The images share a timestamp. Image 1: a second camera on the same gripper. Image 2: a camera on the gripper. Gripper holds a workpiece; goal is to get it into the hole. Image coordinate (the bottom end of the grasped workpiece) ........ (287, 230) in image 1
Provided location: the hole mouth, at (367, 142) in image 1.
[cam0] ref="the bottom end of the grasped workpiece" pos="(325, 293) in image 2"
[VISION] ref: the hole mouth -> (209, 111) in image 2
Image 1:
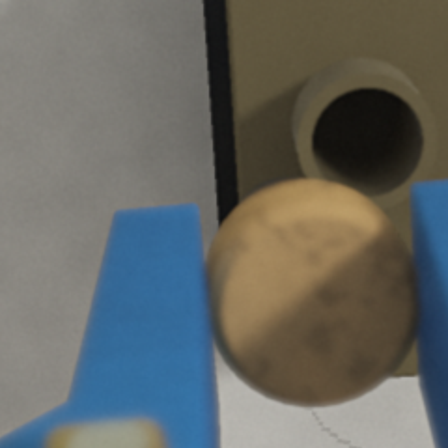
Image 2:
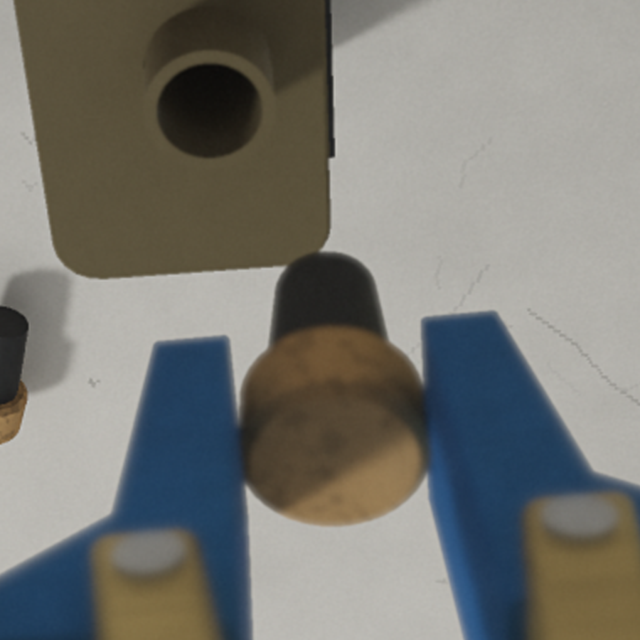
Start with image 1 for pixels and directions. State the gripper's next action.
Swing the workpiece's rear end 3° left, pivoting on its tip. Shift the workpiece 10.5 mm right and 0.6 mm up in the image. Then push it straight in.
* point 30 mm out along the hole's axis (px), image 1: (395, 202)
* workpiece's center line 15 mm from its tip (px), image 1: (303, 274)
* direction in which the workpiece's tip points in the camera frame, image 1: [-0.03, -0.24, 0.97]
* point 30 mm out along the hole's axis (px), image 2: (215, 250)
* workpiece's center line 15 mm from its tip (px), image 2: (330, 389)
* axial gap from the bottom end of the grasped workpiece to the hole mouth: 38.8 mm
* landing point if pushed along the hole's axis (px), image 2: (299, 106)
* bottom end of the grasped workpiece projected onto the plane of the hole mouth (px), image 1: (272, 147)

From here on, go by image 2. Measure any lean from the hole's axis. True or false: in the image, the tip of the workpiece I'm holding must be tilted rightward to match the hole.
False

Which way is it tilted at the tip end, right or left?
right
